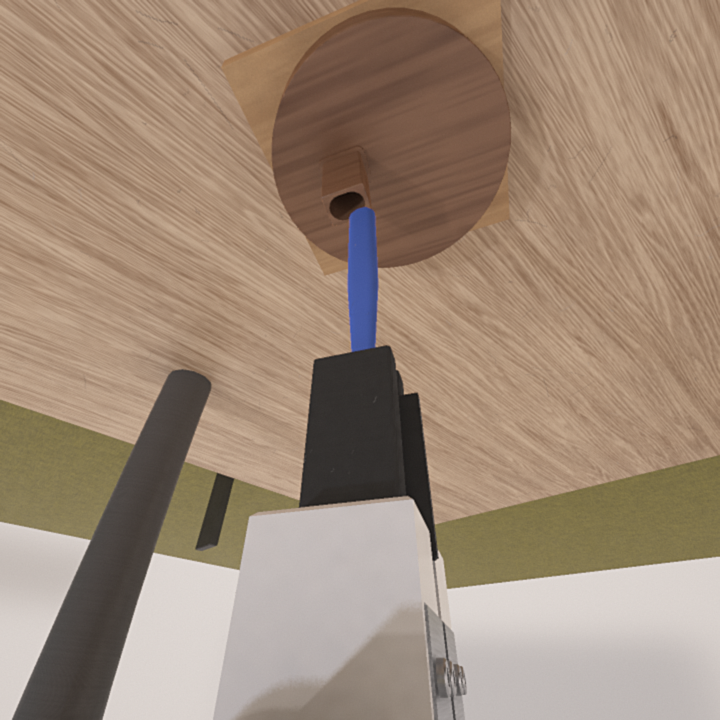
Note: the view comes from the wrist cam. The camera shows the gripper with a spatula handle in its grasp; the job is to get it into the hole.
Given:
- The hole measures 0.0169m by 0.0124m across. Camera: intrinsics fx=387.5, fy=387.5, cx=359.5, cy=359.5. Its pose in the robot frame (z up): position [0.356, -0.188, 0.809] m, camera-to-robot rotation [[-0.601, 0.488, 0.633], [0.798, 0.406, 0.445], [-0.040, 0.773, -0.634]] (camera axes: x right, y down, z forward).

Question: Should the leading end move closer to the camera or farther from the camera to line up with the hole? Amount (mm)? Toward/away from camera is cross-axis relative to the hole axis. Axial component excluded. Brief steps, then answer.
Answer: Leading end at (362, 212), hole at (347, 206)
Gap along the axis ≈ 10.6 mm
Pushed straight in, it lands at (361, 200)
Its miss has a component of 4.8 px closer to the camera
Scale that way ≈ 2.09 px/mm
Offset = 4.8 / 2.09 = 2.3 mm
Final answer: farther, 2.3 mm

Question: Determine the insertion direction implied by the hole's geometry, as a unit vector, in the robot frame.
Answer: [0.07, -0.05, -1.00]

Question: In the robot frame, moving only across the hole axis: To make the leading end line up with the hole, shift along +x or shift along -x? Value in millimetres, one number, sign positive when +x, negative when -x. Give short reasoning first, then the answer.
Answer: Move right ≈ -6.6 mm, along [-0.64, 0.76, -0.08]
Move farther from the camera ≈ 2.3 mm, along [0.76, 0.64, 0.02]
x: -6.6 × -0.64 + 2.3 × 0.76 = 6.0 mm
Final answer: 6.0

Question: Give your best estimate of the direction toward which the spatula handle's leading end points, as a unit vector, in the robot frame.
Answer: [0.04, -0.02, -1.00]

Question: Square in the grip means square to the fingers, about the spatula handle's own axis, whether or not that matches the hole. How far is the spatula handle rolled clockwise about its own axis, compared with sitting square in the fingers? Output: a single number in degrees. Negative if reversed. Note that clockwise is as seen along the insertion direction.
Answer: 0

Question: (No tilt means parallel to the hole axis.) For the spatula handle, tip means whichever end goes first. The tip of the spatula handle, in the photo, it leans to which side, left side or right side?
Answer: right

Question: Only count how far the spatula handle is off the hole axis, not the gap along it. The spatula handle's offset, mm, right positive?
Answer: 6.6 mm

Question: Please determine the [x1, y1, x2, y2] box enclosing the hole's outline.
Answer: [329, 191, 365, 220]

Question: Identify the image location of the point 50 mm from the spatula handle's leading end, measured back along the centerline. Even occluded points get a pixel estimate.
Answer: (362, 284)

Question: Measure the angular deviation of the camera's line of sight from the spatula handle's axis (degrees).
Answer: 29 degrees

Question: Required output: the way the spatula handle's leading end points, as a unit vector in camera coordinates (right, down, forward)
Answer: [0.00, -0.76, 0.65]
